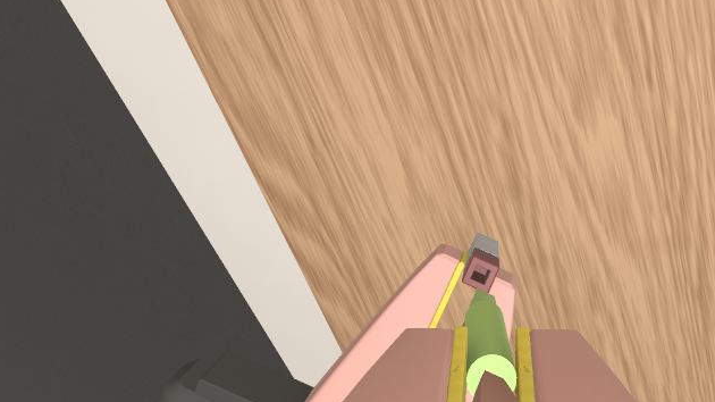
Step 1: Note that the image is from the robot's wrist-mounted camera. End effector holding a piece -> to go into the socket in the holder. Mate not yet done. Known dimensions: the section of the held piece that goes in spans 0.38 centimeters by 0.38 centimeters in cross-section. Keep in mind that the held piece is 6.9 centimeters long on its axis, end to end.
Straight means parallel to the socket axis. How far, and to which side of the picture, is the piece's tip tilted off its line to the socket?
3° to the left
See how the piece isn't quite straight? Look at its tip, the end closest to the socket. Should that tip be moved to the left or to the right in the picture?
Right
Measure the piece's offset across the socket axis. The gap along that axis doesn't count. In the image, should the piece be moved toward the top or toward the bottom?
Bottom
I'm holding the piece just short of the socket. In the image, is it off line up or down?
up
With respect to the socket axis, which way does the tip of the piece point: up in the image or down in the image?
up
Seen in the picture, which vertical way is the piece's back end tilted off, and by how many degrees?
Down, 2°
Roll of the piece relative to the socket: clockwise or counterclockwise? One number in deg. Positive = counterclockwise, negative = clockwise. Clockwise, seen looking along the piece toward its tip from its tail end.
-1
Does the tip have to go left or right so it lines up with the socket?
left
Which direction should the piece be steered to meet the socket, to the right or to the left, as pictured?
It should be steered to the left.
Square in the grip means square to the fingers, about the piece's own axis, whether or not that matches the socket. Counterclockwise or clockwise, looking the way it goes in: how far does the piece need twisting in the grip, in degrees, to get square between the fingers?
counterclockwise, 25 degrees
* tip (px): (481, 300)
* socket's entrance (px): (480, 274)
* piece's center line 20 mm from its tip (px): (486, 336)
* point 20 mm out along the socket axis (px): (478, 293)
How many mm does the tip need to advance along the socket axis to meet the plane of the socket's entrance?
Hard to tell from nearly end-on: probably 39 to 58 mm. A side view would help.
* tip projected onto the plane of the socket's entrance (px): (485, 255)
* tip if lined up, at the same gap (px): (475, 327)
